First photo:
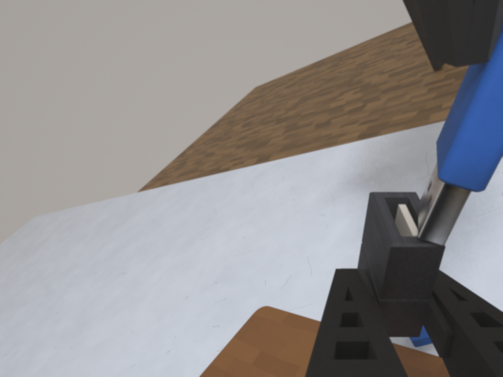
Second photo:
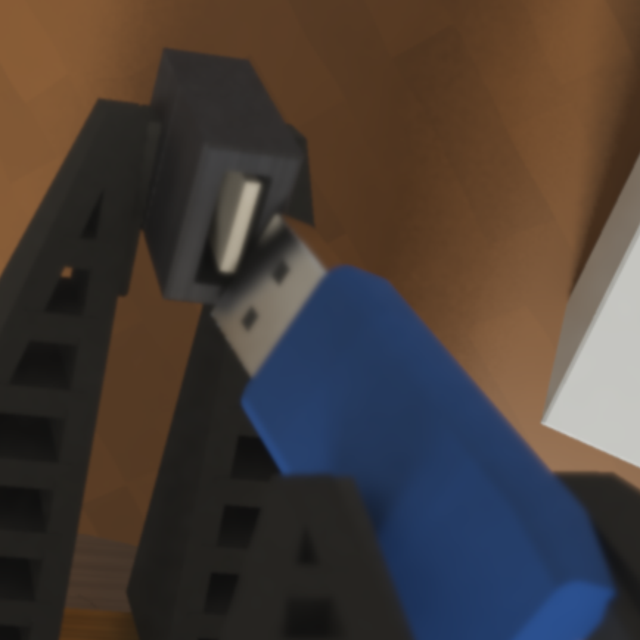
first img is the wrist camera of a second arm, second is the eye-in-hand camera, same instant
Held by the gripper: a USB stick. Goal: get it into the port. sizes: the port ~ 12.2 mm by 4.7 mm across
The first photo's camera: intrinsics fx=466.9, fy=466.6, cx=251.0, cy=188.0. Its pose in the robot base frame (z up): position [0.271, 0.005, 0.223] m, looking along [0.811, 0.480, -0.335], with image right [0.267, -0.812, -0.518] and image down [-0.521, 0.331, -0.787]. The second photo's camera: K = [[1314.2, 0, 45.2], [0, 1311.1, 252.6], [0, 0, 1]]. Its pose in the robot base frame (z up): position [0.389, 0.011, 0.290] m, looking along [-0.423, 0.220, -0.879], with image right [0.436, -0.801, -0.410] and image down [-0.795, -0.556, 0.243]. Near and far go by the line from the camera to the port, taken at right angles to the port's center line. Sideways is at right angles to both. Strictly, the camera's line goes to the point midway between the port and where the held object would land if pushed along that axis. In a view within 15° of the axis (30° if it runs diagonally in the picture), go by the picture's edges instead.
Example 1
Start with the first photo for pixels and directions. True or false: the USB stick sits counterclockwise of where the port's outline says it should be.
False.
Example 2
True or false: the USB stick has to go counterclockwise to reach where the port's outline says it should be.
True.
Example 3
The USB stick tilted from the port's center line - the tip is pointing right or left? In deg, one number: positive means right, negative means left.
-9
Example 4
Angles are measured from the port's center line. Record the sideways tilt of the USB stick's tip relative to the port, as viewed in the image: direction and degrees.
Left, 9°
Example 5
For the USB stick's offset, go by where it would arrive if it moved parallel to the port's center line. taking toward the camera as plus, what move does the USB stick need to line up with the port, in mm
-1.7 mm
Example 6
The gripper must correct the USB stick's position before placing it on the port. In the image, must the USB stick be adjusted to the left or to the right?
To the left
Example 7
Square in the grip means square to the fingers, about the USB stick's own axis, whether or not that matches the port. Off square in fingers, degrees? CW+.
+30°
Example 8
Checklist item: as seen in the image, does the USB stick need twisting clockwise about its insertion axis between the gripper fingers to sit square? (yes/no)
No
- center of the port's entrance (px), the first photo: (404, 215)
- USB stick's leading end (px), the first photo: (430, 223)
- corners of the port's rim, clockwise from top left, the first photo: (384, 197), (408, 197), (428, 236), (401, 236)
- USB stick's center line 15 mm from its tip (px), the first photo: (464, 150)
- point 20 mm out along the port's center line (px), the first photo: (426, 116)
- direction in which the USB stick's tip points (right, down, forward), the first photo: [-0.17, 0.83, 0.54]
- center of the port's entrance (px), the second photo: (232, 231)
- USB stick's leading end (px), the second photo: (260, 270)
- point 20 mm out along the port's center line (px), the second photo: (284, 352)
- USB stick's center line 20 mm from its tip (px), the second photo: (353, 398)
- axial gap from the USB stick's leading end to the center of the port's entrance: 0.7 mm
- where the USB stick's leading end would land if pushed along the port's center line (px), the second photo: (259, 266)
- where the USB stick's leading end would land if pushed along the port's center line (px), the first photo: (429, 226)
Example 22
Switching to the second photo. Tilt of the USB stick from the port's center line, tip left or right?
left
